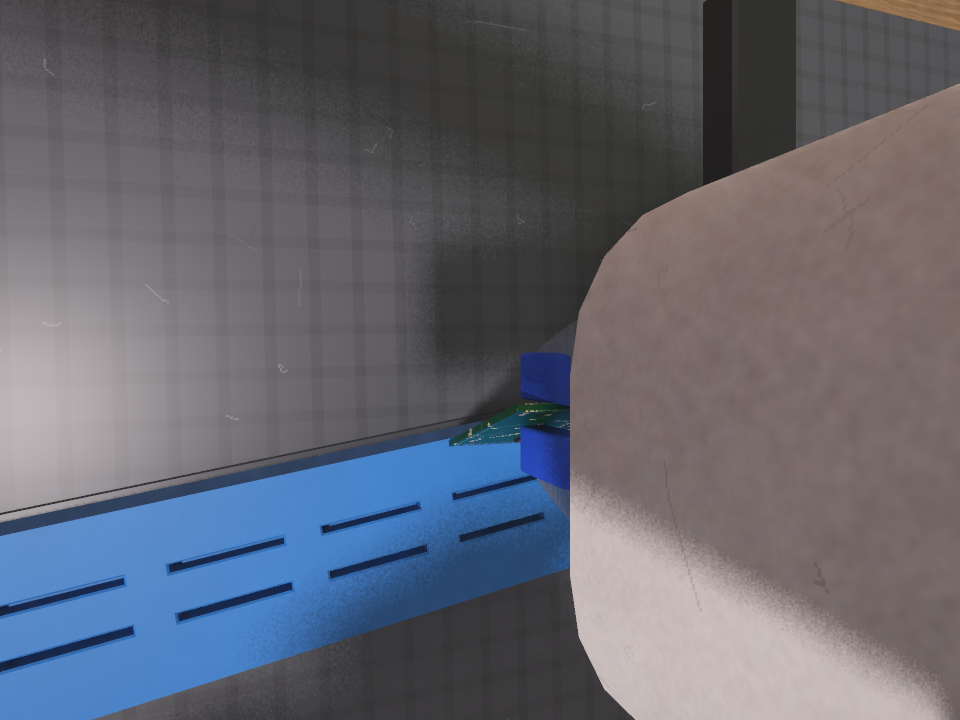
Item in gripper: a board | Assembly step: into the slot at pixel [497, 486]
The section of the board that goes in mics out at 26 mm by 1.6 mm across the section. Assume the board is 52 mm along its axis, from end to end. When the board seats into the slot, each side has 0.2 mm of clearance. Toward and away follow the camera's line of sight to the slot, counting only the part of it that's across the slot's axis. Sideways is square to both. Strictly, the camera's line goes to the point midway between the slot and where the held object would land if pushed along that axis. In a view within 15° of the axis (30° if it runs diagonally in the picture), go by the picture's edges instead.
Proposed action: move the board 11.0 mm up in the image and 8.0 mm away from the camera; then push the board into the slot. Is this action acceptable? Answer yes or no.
No. That move goes the wrong way. Swing the board's tail end 13° down in the image and 8° away from the camera, pivoting on its tip. Turn it 9° counterclockwise, as seen from its tail end. Shift the board 11.0 mm down in the image and 8.0 mm away from the camera. Then slide it straight in.
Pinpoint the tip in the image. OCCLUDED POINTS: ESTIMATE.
(493, 441)
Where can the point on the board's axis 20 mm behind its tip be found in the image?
(519, 430)
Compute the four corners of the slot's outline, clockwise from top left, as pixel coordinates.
(453, 493), (538, 472), (539, 479), (454, 500)
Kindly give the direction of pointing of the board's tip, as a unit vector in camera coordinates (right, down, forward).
[-0.30, 0.26, 0.92]
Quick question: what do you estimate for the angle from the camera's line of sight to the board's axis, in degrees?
21
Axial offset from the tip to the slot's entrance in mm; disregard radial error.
3.5 mm
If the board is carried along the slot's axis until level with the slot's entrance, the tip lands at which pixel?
(489, 439)
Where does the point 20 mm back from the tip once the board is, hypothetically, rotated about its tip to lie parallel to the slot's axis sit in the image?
(522, 451)
